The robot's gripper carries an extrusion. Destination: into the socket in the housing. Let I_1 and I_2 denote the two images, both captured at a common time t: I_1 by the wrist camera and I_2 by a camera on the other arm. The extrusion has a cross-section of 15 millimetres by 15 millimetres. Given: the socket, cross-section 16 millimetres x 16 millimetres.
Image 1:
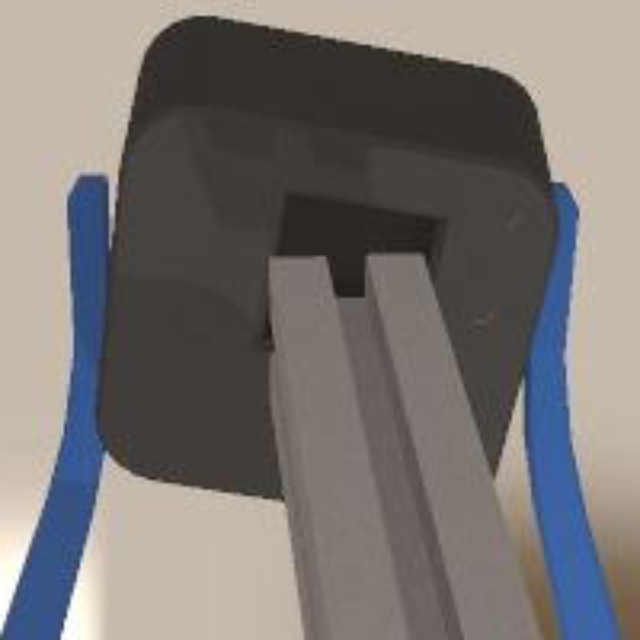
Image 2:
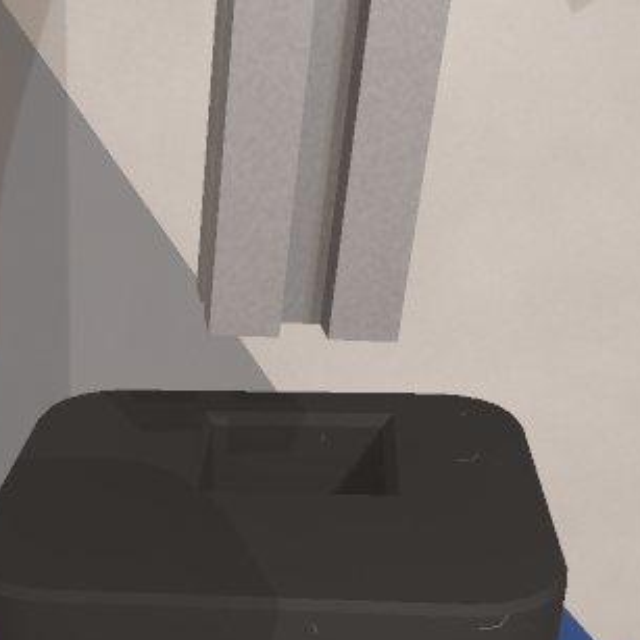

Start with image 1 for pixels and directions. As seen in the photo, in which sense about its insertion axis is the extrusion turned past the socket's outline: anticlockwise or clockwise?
anticlockwise
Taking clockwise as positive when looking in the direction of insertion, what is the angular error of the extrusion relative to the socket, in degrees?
-10°
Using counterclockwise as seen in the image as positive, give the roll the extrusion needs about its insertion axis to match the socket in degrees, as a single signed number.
-10
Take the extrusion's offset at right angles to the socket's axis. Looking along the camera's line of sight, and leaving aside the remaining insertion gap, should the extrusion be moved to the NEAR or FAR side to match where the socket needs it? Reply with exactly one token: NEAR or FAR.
FAR
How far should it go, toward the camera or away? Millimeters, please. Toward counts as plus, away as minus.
-0.7 mm
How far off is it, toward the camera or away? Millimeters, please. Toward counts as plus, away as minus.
+0.7 mm
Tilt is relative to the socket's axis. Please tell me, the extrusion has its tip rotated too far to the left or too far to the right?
Too far to the left.
